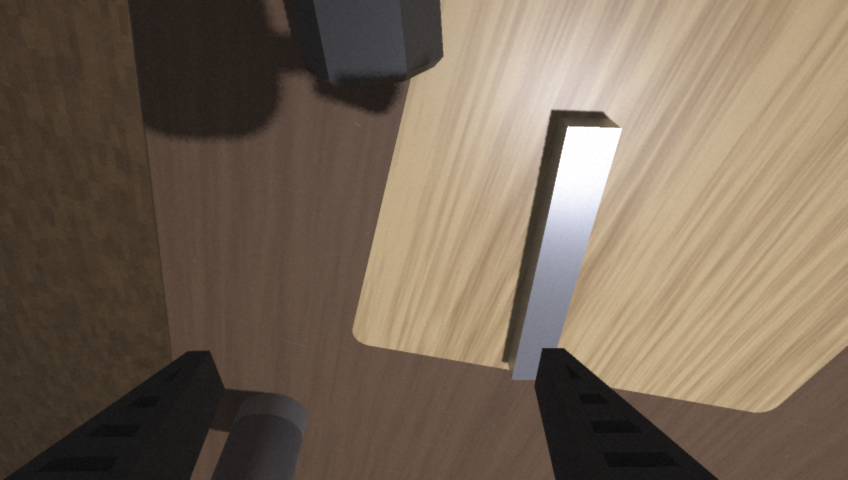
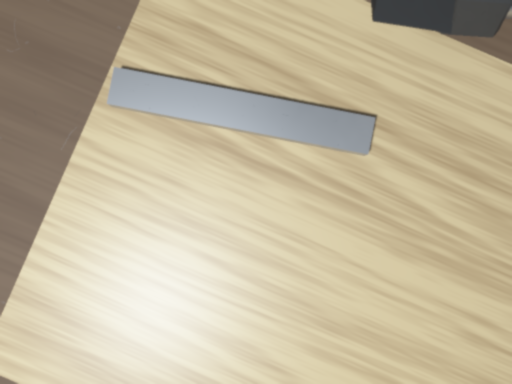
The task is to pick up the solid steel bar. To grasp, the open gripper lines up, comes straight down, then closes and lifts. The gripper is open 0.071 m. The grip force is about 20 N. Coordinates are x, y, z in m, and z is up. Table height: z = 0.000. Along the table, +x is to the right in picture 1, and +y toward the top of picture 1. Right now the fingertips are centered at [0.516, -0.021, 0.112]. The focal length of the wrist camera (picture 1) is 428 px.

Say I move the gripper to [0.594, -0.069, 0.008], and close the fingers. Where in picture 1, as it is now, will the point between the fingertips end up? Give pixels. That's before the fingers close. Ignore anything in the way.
[563, 263]

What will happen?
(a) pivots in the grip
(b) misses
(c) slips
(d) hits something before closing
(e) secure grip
e
